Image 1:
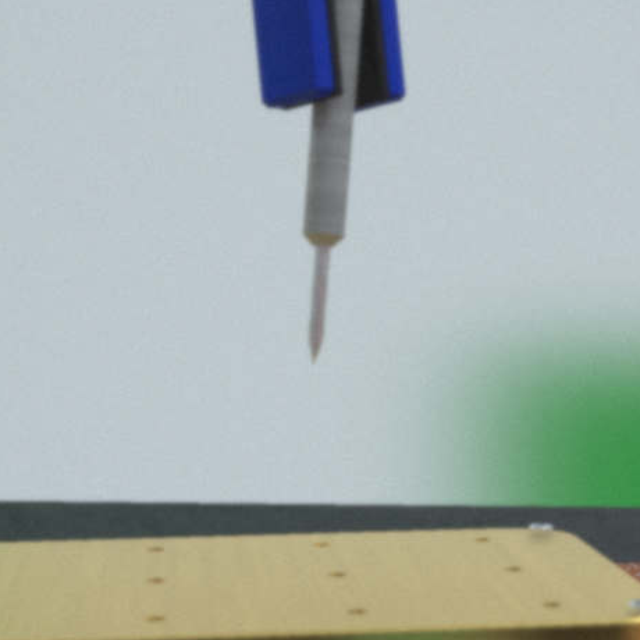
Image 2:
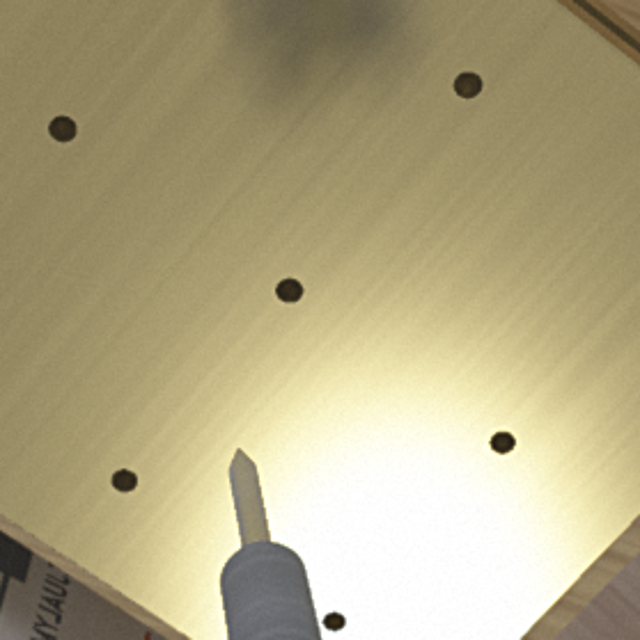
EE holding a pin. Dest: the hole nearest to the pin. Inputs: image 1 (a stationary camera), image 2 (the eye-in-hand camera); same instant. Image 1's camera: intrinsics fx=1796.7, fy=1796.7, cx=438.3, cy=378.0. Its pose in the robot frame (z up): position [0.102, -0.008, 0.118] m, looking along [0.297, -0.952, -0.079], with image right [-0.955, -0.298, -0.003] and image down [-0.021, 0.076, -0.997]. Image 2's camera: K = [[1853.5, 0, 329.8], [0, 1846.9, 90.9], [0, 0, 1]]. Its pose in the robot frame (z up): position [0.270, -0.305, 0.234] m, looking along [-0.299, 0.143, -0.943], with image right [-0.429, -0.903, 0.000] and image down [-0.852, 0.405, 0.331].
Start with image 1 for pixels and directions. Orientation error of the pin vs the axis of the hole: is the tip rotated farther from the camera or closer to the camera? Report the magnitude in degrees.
7 degrees closer
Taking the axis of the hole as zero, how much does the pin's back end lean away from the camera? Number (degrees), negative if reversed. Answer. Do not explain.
7
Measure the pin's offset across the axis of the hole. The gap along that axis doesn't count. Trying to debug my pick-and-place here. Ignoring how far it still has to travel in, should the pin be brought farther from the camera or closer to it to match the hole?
Farther
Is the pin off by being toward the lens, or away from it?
Toward the lens, 1.5 mm.
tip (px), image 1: [313, 363]
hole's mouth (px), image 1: [337, 574]
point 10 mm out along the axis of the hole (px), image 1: [337, 511]
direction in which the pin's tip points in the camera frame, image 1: [-0.07, 1.00, -0.04]
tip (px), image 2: [238, 449]
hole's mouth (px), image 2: [289, 290]
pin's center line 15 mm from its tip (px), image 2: [257, 546]
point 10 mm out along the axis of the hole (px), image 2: [287, 336]
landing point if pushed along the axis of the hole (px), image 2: [254, 279]
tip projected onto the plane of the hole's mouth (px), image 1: [315, 577]
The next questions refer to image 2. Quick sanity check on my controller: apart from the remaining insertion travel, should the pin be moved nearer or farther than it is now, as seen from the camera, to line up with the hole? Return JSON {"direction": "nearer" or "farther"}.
{"direction": "farther"}
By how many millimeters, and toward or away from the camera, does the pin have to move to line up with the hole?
1.0 mm away from the camera.
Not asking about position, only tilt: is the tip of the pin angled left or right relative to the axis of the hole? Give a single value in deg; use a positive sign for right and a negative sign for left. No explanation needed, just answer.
-8
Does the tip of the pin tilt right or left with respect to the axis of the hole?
left
